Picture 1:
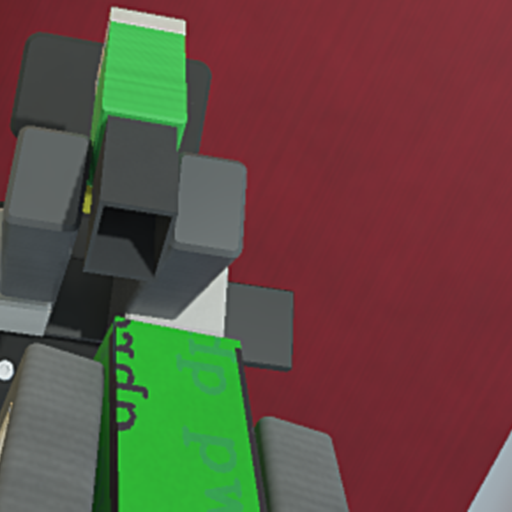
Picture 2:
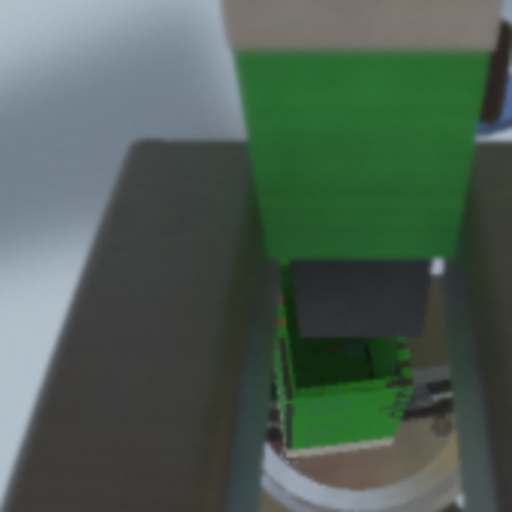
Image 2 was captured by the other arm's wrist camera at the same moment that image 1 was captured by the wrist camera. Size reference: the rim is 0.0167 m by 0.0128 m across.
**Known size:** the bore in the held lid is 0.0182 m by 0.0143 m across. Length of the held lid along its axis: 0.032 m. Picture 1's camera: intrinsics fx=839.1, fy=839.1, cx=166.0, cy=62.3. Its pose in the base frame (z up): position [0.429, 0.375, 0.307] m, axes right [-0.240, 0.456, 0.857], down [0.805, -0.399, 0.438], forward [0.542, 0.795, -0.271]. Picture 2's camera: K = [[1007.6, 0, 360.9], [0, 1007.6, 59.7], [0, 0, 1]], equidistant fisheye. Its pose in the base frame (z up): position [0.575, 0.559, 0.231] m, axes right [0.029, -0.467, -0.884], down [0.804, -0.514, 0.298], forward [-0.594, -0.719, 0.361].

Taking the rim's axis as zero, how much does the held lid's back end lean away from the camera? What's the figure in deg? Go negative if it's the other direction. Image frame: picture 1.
1

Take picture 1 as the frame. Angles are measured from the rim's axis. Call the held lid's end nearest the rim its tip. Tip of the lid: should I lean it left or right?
Right.

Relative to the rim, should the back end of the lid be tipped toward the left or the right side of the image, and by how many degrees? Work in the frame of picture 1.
Toward the left side, 4 degrees

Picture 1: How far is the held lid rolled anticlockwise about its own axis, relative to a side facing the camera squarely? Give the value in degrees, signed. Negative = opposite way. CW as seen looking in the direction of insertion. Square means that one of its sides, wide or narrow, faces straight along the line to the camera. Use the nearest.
-23

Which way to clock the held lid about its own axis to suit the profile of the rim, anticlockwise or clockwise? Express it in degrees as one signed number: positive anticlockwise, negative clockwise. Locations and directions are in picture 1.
9

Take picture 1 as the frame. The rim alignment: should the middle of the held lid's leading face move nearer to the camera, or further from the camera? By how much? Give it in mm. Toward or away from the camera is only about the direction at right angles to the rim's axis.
further, 4 mm

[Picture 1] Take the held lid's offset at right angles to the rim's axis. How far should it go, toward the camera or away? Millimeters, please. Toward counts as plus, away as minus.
-4 mm

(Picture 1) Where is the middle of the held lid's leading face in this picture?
(150, 375)

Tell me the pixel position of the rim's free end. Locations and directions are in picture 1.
(129, 242)

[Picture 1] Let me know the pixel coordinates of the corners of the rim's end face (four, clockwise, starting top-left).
(99, 200), (178, 212), (157, 282), (83, 271)

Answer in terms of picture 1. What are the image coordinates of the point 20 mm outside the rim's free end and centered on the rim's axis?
(124, 344)

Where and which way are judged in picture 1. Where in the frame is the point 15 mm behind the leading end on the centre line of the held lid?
(156, 485)

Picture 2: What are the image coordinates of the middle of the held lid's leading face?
(339, 320)

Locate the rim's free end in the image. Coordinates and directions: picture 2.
(361, 266)

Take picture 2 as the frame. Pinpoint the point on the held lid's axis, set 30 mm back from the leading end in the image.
(329, 388)

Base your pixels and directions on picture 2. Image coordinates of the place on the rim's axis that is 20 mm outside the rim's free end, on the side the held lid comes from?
(361, 331)

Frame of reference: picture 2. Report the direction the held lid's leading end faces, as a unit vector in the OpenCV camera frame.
[0.07, -0.60, -0.80]

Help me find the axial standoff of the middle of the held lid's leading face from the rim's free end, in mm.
28 mm

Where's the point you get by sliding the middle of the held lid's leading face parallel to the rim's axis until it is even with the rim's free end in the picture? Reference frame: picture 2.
(334, 228)

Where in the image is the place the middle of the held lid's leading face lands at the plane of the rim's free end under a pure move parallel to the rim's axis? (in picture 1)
(153, 225)
